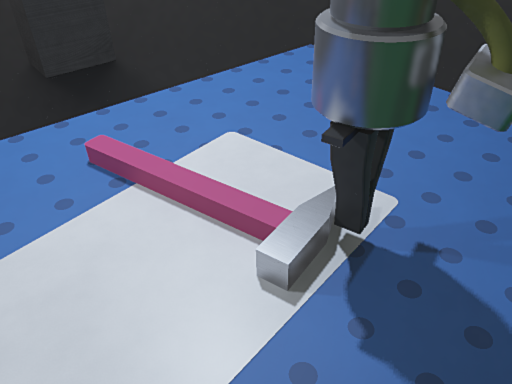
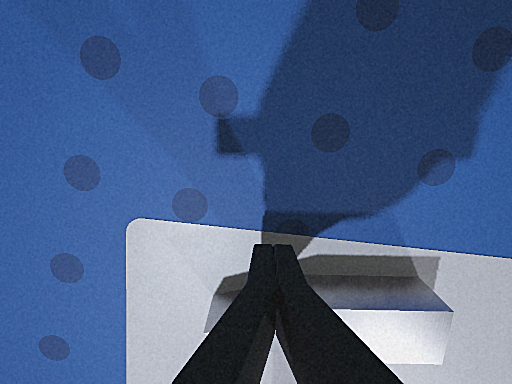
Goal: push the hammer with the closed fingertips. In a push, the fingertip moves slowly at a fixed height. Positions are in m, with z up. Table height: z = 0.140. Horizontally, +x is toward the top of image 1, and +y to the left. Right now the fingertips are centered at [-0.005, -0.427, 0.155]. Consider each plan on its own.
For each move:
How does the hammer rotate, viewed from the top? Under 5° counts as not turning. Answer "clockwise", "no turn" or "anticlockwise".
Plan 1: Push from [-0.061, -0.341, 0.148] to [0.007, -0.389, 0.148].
anticlockwise
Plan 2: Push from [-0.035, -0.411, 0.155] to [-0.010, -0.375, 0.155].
no turn
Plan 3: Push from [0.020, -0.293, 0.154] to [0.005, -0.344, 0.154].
clockwise
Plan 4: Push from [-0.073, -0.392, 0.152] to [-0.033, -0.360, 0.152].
clockwise
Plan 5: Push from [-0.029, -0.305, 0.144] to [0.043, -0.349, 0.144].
clockwise
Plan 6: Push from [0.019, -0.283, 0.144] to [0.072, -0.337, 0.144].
clockwise
